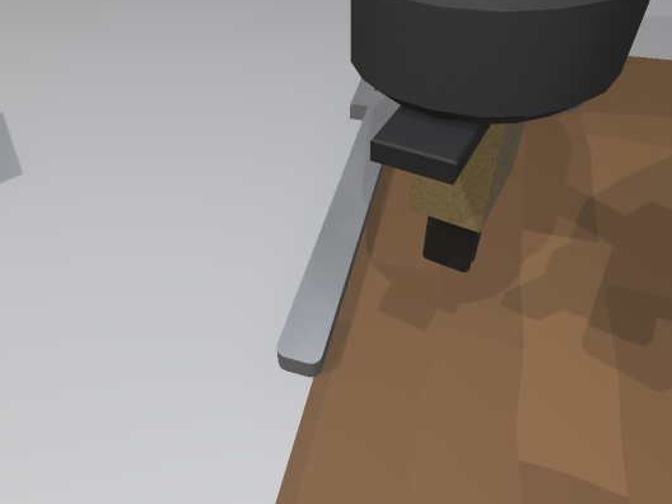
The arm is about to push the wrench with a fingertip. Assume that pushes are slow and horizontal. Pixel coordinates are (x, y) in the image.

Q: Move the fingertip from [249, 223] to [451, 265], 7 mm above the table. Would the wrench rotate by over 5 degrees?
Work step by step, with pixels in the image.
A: In the image, it goes mostly right.
The center of mass is at [362, 174].
The push's line passes below the center of mass.
Pushing right, below the center of mass, turns it counterclockwise.
Answer: Yes.
